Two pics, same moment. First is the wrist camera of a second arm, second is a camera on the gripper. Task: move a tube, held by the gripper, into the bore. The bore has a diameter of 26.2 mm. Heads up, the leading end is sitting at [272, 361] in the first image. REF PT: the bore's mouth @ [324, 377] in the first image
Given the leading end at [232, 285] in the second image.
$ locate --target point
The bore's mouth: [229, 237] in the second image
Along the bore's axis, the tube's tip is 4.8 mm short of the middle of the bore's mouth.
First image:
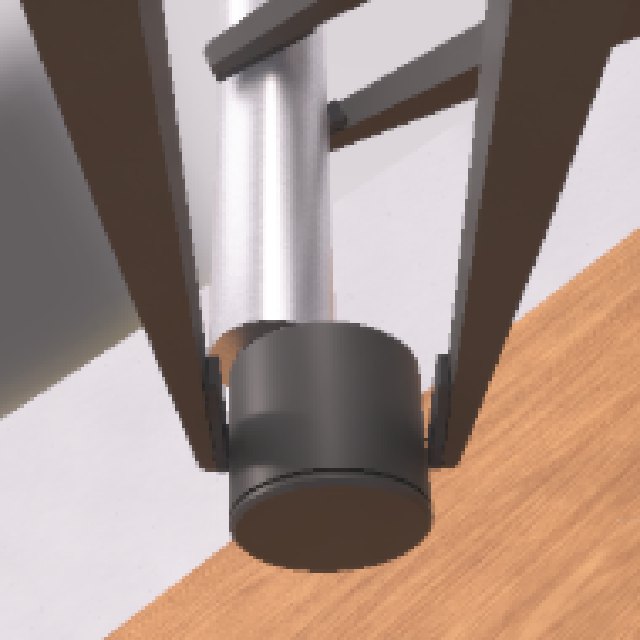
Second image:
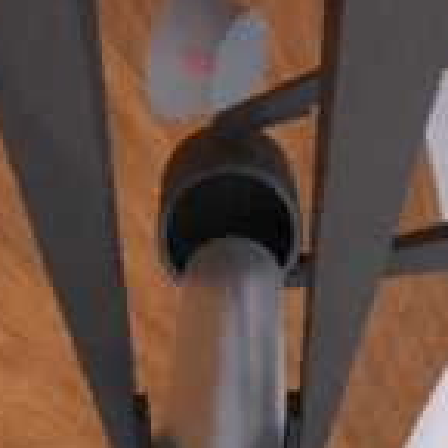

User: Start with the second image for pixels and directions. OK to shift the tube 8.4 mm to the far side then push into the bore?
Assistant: Not yet. That move goes the wrong way. Tilt the tube's tail end 3° right, pivoting on its leading end. Shift the tube 8.4 mm to the near side. Then slide it straight in.
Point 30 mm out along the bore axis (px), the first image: [317, 231]
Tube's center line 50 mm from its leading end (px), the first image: [272, 145]
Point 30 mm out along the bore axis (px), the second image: [232, 300]
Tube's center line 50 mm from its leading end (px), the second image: [222, 410]
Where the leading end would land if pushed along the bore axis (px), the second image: [231, 276]
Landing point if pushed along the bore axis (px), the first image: [273, 386]

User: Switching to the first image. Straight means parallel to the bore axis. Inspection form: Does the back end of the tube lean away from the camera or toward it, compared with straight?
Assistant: The back end leans 3° away from the camera.

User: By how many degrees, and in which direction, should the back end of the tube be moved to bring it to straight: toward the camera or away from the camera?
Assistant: 3°, toward the camera
